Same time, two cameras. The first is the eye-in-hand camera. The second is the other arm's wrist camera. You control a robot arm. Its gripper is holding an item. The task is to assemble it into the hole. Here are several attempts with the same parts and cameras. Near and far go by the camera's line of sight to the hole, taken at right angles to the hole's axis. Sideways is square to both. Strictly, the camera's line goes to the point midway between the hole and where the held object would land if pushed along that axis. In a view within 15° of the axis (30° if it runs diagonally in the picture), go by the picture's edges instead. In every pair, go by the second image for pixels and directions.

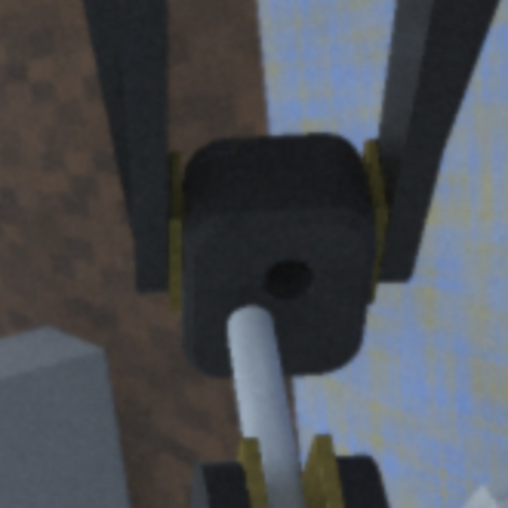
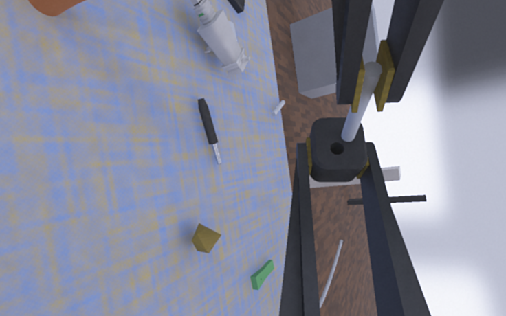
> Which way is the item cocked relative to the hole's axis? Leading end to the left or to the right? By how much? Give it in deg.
Right, 3 degrees
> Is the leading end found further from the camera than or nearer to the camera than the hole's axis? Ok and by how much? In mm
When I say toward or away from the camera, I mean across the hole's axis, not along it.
Further, 6 mm
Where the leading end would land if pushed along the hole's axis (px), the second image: (346, 138)
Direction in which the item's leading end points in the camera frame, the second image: [0.10, 0.36, 0.93]
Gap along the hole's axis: 2 mm

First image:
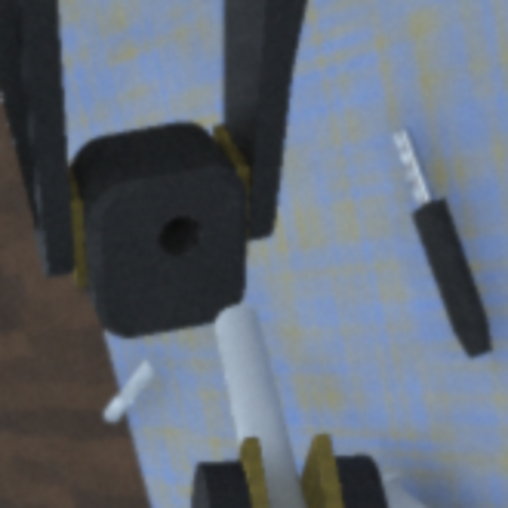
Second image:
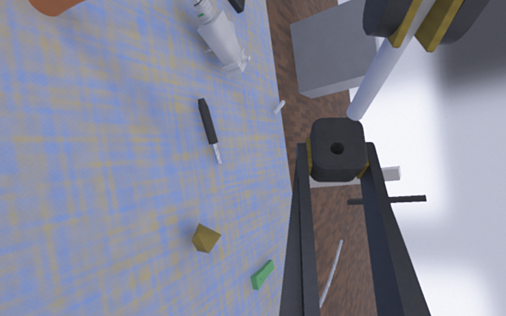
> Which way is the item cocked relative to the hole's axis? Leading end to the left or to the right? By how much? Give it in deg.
Left, 3 degrees
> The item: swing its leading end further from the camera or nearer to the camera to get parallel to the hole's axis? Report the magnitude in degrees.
Further, 10 degrees
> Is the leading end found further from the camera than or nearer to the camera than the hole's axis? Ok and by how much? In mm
Nearer, 2 mm
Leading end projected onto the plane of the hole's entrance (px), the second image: (336, 151)
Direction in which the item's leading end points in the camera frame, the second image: [-0.09, 0.47, 0.88]
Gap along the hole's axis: 29 mm

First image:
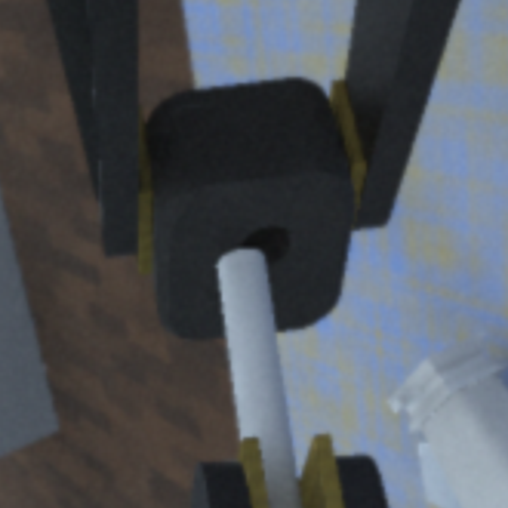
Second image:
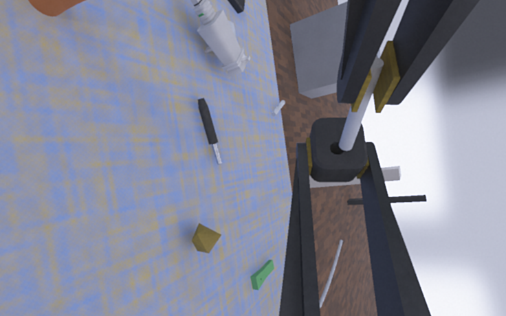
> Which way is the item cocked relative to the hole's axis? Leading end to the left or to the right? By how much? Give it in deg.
Right, 5 degrees
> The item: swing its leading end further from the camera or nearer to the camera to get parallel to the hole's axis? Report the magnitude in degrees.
Further, 10 degrees
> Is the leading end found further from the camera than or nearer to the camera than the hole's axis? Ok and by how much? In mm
Further, 2 mm
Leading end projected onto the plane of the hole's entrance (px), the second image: (344, 147)
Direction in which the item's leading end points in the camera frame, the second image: [0.04, 0.54, 0.84]
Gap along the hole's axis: 2 mm

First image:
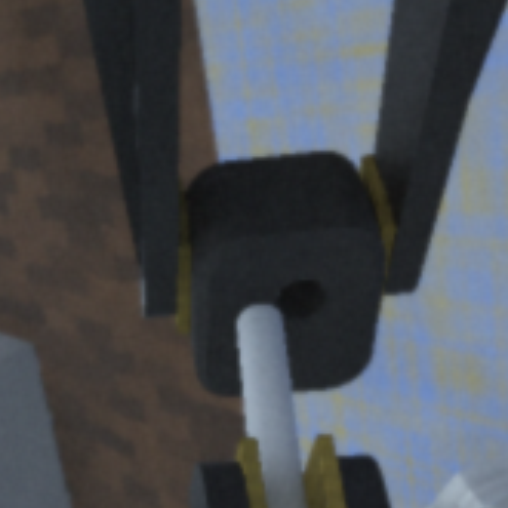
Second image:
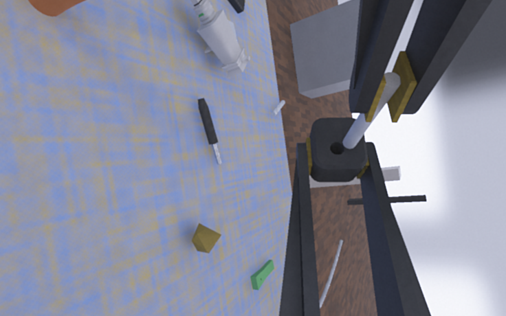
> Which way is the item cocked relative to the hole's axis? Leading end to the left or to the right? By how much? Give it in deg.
Left, 3 degrees
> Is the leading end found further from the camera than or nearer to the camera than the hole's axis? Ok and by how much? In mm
Further, 4 mm
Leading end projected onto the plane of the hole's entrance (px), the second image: (348, 143)
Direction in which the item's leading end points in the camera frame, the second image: [-0.02, 0.35, 0.93]
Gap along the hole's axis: 1 mm
